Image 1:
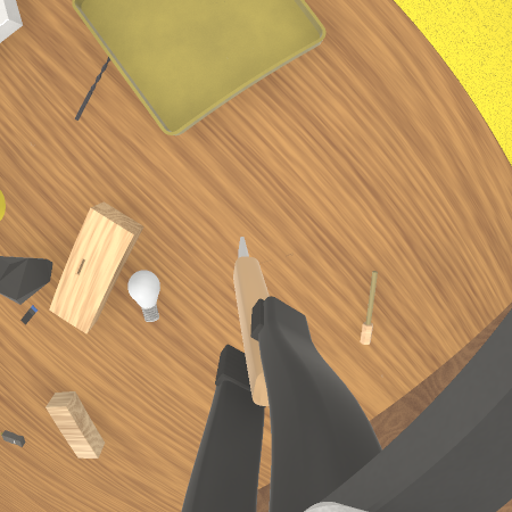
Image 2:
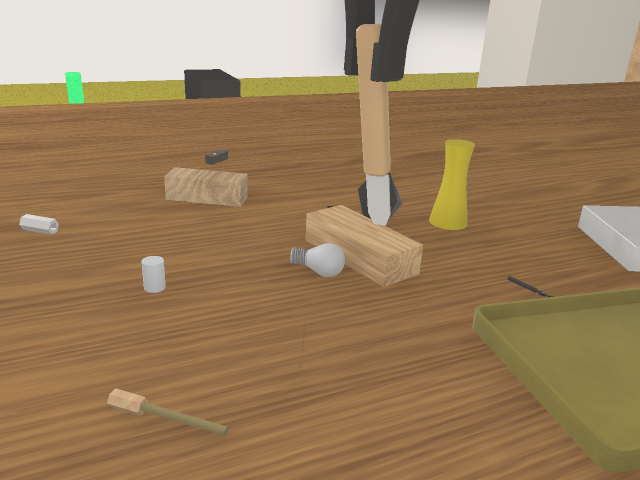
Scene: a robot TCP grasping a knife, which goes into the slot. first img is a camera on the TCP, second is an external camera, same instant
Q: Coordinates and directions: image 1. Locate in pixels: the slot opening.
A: (80, 267)

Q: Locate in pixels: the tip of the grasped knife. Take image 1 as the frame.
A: (239, 243)

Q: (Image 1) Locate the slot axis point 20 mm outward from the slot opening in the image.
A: (69, 275)

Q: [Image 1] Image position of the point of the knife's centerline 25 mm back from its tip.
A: (243, 261)

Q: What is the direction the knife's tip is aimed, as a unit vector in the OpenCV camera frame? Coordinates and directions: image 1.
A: [-0.15, -0.44, 0.89]

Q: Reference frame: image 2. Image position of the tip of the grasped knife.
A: (379, 224)

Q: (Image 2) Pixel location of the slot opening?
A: (371, 227)

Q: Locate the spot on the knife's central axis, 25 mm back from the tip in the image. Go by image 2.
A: (378, 187)

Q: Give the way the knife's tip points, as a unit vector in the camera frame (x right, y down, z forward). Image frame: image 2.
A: [0.09, 0.87, 0.48]

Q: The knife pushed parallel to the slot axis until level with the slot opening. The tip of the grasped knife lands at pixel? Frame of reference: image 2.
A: (371, 310)

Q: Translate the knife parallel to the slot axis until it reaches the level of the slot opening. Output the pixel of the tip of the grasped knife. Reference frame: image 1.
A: (242, 221)

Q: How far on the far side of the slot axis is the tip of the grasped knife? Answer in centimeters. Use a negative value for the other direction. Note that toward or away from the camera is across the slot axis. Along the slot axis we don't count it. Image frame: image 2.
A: -14.02

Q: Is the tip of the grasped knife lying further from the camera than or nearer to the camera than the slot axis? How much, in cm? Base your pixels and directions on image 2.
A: Nearer, 14.02 cm

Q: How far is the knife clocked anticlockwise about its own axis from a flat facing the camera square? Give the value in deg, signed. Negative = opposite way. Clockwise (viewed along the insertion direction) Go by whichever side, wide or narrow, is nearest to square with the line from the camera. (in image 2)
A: -24

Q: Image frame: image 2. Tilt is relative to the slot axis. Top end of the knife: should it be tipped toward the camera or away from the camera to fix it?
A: away

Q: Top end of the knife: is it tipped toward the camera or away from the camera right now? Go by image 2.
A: toward

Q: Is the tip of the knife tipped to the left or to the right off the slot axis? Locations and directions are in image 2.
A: Right

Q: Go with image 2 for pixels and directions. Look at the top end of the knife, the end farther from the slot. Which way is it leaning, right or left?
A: Left

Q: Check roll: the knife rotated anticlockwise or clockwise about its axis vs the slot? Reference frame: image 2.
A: Anticlockwise

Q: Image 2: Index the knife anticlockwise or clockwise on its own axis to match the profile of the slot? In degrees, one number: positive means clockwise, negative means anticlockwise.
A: 24

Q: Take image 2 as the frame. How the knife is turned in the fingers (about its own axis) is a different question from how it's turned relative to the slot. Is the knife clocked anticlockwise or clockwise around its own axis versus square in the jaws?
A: Anticlockwise

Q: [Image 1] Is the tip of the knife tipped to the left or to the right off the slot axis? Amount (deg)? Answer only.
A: Left, 7 degrees

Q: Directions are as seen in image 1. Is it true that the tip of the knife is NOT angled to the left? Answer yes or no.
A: no
